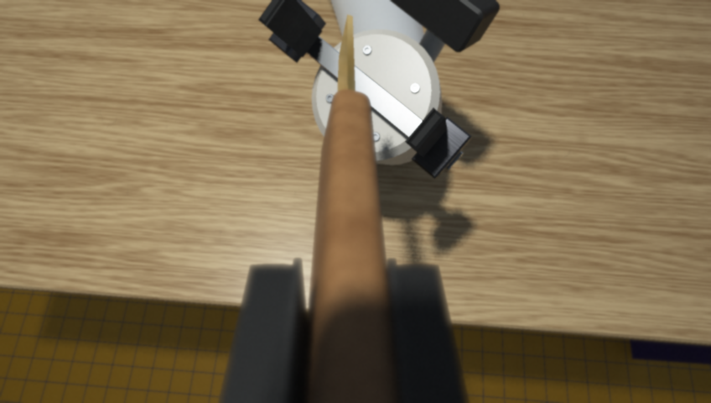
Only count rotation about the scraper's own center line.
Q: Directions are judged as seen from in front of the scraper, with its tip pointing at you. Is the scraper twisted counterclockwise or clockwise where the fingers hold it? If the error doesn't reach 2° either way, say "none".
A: Counterclockwise
